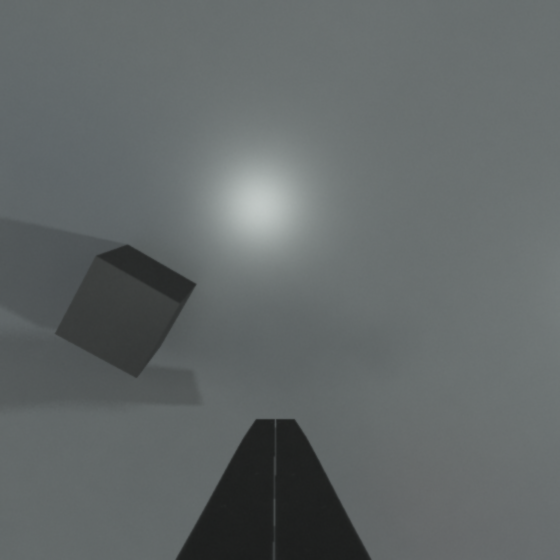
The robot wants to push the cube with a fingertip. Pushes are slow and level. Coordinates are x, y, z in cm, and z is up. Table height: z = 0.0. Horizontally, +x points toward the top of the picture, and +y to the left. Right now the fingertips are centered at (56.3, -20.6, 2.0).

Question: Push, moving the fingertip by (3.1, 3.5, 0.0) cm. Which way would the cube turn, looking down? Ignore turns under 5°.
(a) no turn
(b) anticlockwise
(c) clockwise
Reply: a

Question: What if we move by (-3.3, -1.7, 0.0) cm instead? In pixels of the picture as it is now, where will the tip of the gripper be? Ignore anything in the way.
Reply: (331, 530)

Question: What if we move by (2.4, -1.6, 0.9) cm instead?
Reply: (337, 370)
